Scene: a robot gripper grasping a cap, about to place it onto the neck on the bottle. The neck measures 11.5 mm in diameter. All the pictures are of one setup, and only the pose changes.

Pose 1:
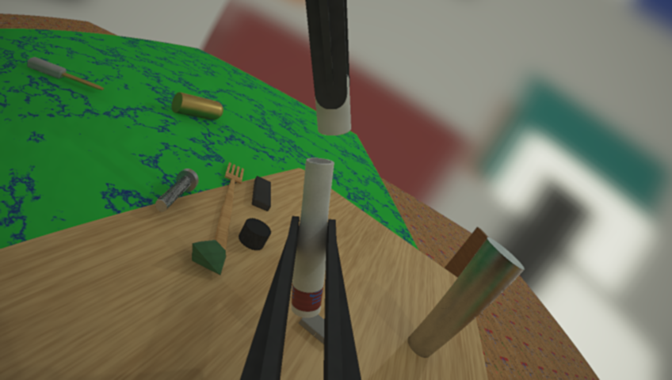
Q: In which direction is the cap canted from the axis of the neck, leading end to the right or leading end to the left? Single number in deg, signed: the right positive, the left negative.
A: 10

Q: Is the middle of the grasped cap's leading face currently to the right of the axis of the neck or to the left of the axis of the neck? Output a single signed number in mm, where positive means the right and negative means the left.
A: 4.8
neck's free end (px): [320, 160]

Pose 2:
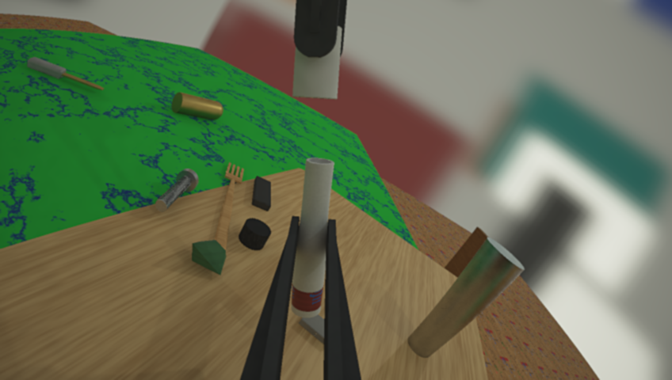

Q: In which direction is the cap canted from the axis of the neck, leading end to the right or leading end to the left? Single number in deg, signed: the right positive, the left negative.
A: 3

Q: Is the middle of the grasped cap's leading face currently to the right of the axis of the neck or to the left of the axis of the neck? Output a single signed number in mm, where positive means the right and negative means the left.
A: -4.6
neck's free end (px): [320, 160]

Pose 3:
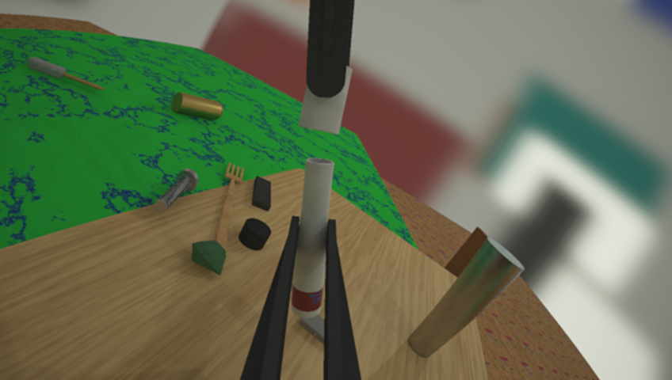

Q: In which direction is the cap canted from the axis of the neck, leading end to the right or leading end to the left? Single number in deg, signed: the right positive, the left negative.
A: -6

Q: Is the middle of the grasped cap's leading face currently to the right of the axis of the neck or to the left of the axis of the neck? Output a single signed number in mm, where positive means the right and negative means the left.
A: -2.0
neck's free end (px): [320, 160]

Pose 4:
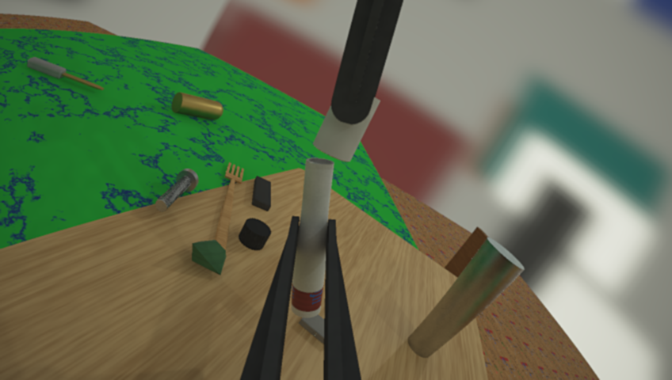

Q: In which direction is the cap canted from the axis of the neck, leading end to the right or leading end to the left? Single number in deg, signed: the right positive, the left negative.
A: -19

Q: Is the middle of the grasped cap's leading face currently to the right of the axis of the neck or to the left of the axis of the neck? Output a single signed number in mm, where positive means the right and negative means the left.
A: 4.2
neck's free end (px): [320, 160]

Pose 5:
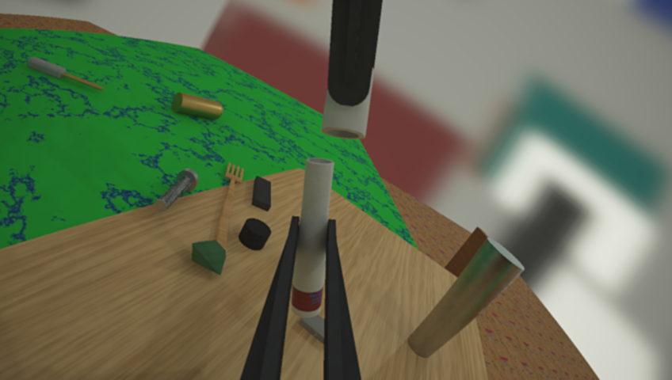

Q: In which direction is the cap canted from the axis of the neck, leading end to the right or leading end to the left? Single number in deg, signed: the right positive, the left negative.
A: -2

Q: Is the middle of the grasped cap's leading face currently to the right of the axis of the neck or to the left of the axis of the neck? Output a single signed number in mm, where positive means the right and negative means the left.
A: 7.6
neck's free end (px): [320, 160]

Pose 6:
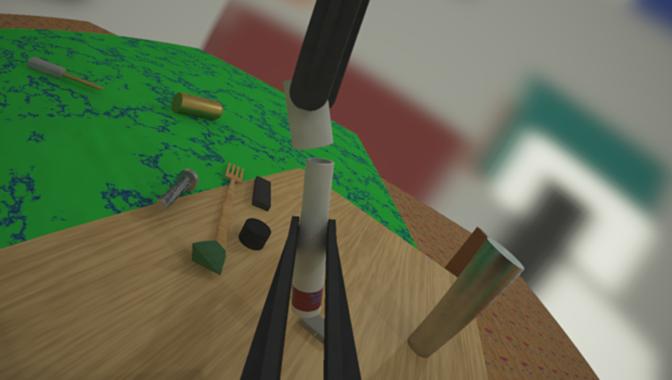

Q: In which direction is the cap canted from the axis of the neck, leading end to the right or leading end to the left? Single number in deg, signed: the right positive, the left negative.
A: 13

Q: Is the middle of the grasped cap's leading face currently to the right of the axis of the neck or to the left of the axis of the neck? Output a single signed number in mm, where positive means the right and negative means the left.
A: -3.5
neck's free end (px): [320, 160]
